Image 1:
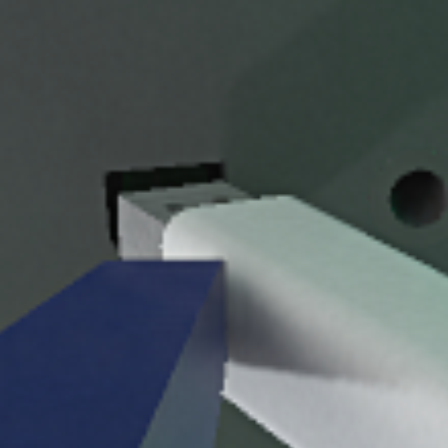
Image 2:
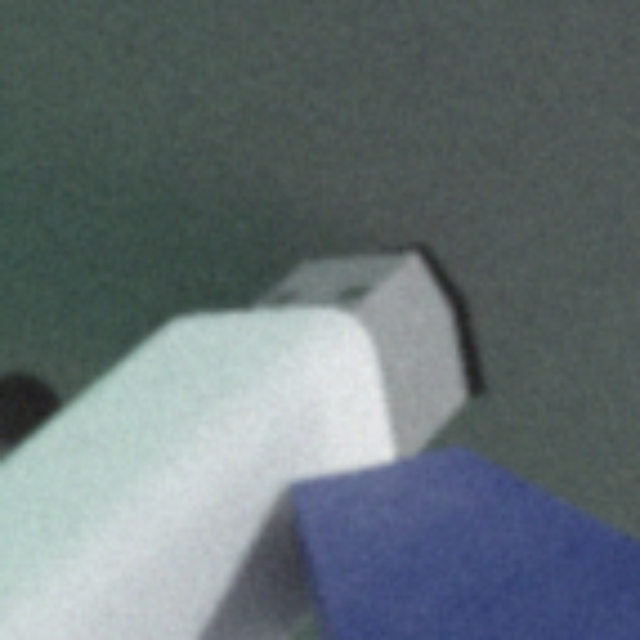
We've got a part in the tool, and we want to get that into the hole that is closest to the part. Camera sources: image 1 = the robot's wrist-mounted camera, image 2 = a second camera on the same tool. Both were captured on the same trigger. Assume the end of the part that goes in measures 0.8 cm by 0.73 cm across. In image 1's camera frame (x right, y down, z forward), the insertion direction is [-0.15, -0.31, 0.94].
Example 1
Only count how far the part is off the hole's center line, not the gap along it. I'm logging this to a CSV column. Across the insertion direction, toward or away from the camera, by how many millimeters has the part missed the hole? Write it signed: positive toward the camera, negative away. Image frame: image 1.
-0.8
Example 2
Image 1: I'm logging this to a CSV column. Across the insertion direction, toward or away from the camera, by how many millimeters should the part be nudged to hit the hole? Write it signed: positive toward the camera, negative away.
0.8
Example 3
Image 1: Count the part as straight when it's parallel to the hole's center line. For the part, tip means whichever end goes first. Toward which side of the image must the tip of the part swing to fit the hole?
Right
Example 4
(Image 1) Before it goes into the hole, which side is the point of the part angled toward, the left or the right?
It's angled toward the left.
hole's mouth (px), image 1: (169, 220)
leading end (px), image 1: (171, 236)
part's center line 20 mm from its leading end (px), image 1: (285, 309)
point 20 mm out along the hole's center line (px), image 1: (180, 308)
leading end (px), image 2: (375, 328)
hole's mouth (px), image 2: (381, 335)
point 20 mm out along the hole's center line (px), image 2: (363, 469)
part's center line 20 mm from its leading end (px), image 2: (208, 491)
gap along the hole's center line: 1.4 mm
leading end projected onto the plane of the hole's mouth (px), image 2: (376, 320)
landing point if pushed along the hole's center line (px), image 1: (170, 231)
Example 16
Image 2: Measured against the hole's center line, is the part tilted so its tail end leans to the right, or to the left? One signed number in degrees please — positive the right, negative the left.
-18
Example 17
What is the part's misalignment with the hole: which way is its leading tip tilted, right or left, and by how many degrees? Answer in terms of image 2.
Right, 18 degrees
